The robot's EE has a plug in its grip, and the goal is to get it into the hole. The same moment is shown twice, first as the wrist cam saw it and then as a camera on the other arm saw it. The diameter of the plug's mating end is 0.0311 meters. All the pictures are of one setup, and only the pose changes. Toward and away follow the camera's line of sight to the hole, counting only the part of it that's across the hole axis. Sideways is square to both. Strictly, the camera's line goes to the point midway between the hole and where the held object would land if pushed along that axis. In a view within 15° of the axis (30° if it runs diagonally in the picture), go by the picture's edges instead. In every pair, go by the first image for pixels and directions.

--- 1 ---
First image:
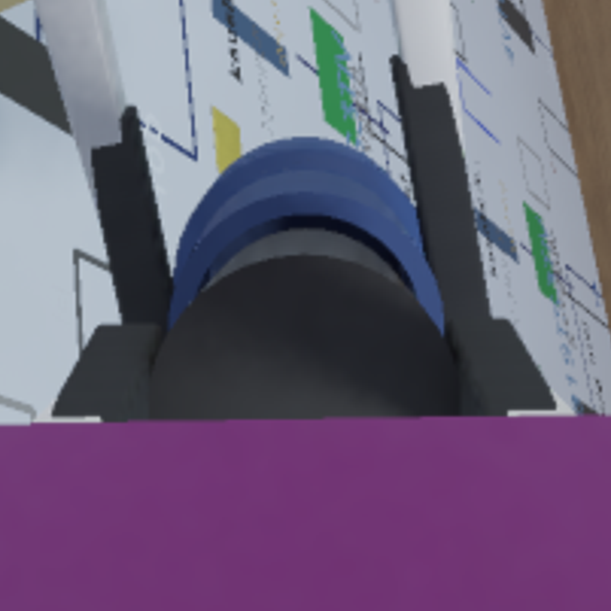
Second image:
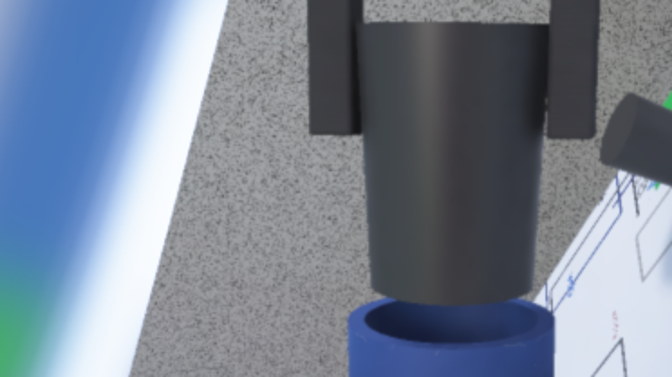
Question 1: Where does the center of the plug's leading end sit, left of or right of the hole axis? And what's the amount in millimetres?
0.0 mm
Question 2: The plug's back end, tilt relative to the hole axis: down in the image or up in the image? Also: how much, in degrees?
0°
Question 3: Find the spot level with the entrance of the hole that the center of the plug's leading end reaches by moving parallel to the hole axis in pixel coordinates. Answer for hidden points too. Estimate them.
(306, 331)
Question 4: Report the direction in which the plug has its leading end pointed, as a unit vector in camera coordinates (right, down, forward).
[-0.01, -0.05, 1.00]

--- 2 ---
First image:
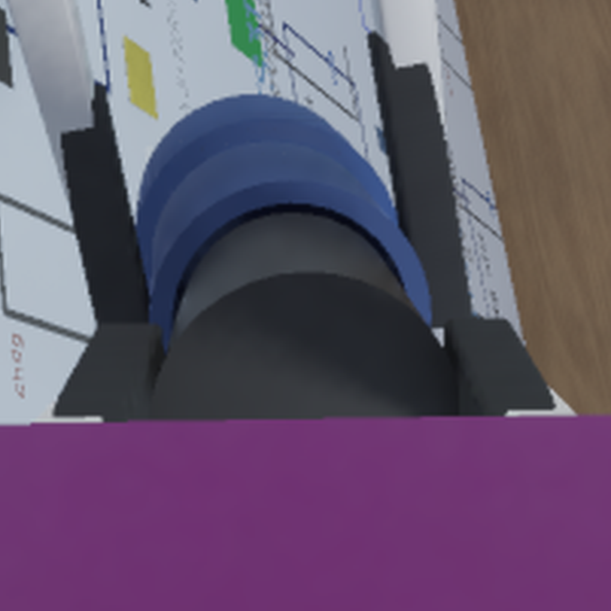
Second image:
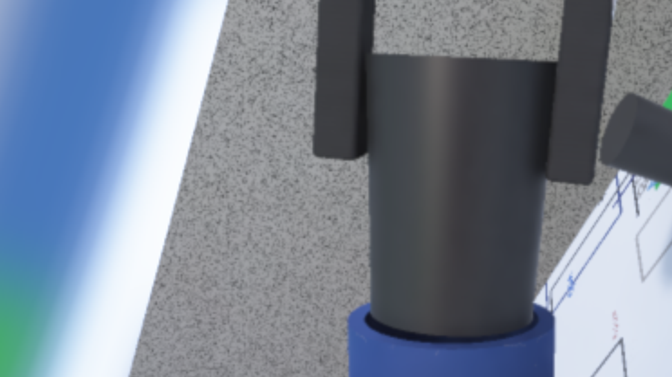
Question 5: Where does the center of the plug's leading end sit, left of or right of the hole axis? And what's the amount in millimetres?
0.0 mm
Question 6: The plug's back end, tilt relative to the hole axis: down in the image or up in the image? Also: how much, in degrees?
down, 1°
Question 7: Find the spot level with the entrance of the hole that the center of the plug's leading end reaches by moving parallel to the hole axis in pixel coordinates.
(291, 320)
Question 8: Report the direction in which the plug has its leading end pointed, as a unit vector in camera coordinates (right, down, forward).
[-0.06, -0.14, 0.99]

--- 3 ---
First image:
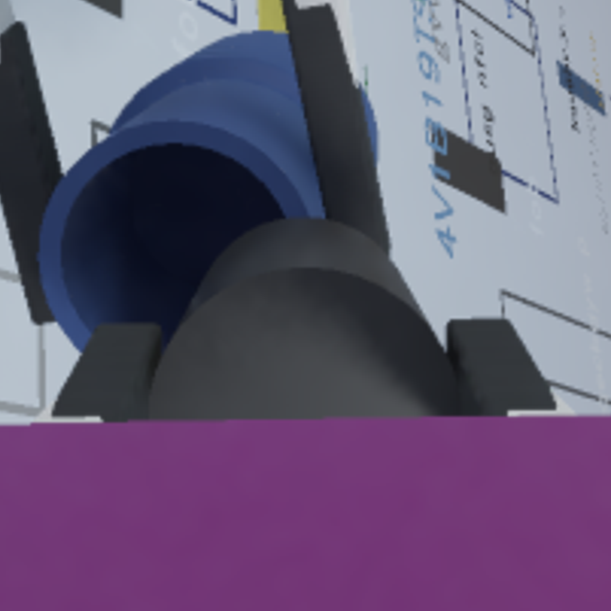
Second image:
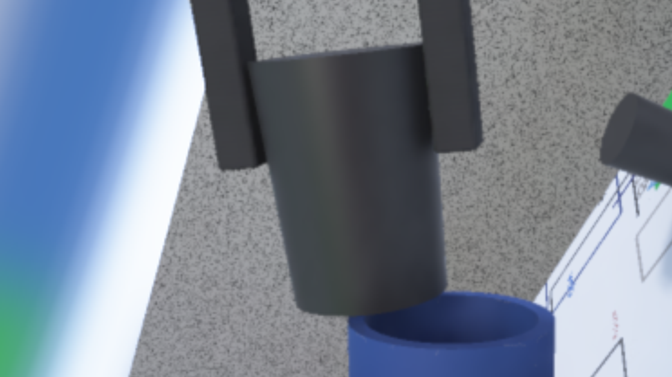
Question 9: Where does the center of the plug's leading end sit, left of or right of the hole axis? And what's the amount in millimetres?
right, 19.0 mm
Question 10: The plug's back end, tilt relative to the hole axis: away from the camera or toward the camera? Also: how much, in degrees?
toward, 5°
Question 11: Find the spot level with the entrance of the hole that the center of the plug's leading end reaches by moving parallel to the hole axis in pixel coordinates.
(305, 322)
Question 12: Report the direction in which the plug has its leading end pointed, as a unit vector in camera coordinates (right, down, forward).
[-0.02, -0.11, 0.99]

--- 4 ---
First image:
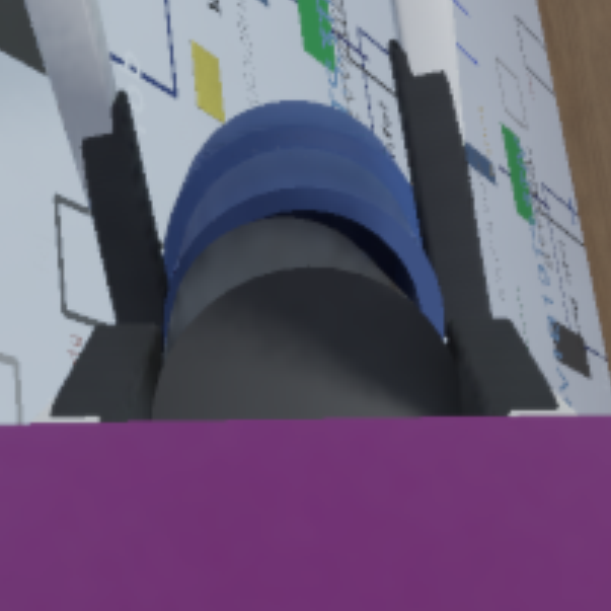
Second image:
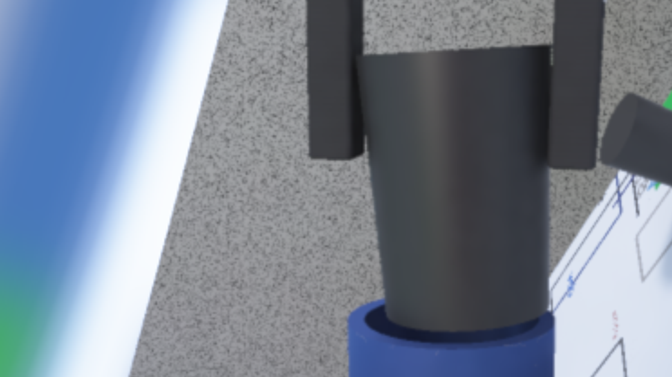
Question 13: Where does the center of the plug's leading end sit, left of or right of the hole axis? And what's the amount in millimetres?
left, 3.0 mm
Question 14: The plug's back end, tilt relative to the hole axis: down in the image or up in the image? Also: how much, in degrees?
0°
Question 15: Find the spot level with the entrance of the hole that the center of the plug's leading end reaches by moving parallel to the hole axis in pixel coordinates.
(281, 323)
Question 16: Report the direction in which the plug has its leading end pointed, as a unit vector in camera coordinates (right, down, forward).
[-0.10, -0.11, 0.99]
